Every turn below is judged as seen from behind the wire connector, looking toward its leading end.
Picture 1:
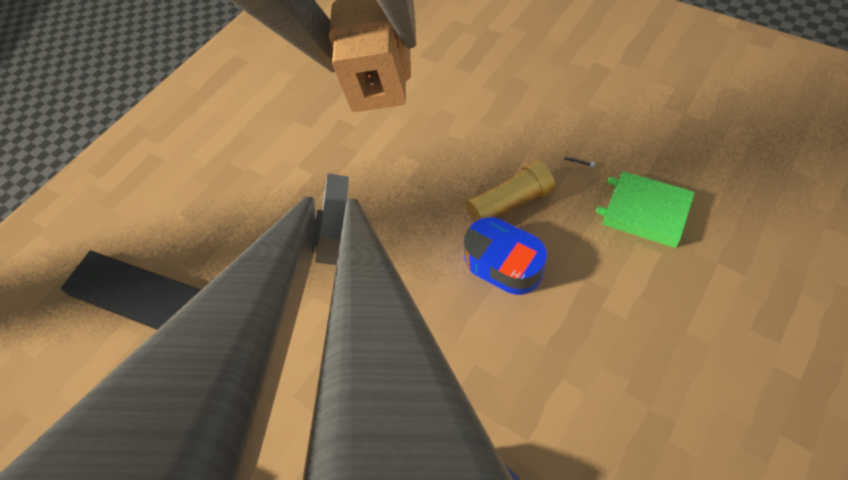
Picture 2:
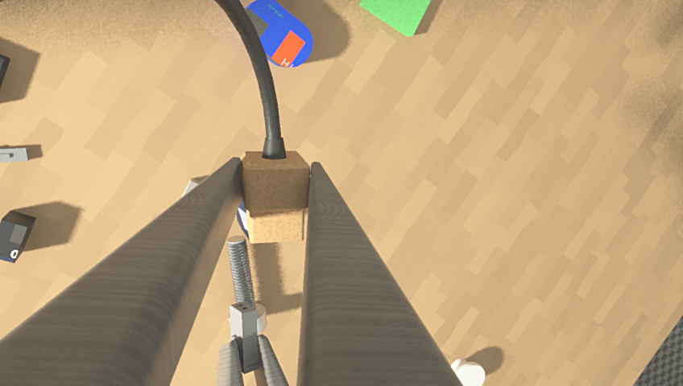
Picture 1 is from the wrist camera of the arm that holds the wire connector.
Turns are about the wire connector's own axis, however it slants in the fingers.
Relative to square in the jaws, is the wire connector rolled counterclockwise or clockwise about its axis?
clockwise
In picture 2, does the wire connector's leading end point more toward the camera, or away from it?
toward
